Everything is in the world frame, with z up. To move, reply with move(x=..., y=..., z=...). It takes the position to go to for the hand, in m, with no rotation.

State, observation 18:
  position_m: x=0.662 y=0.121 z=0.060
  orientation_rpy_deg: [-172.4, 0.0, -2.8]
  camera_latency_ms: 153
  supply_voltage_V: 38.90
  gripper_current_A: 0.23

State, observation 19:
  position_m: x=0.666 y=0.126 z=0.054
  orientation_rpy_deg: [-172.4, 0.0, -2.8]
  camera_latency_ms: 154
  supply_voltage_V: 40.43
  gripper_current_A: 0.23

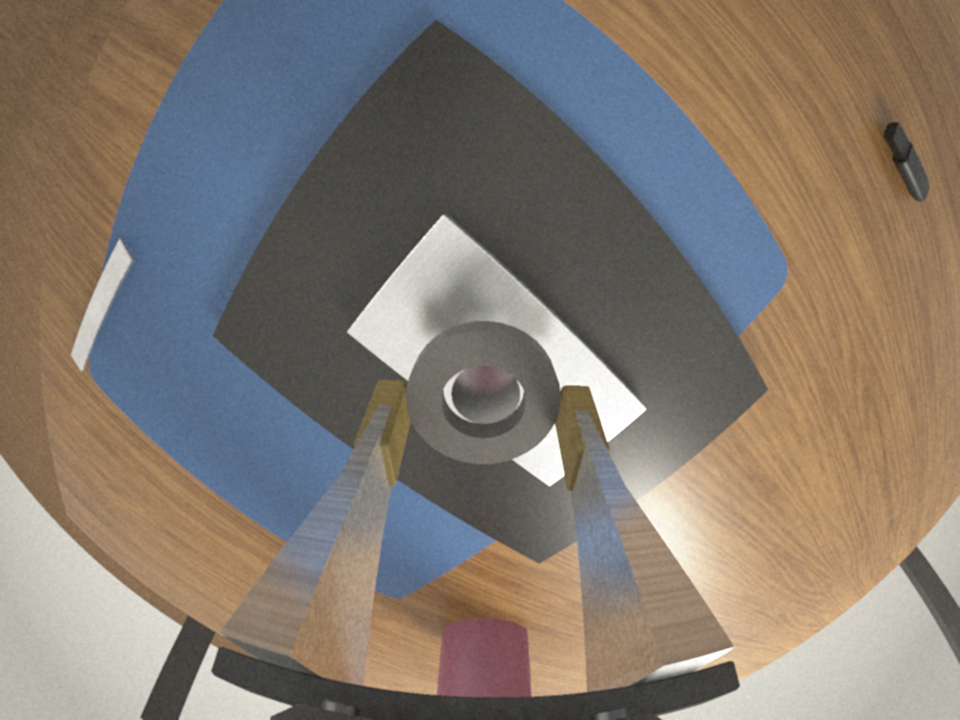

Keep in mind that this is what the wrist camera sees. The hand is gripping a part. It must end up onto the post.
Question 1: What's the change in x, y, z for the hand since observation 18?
x=0.004 y=0.005 z=-0.006
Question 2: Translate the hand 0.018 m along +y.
move(x=0.666, y=0.144, z=0.054)
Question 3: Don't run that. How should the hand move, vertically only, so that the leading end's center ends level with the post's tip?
move(x=0.666, y=0.126, z=0.048)
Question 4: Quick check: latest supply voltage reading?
40.43 V
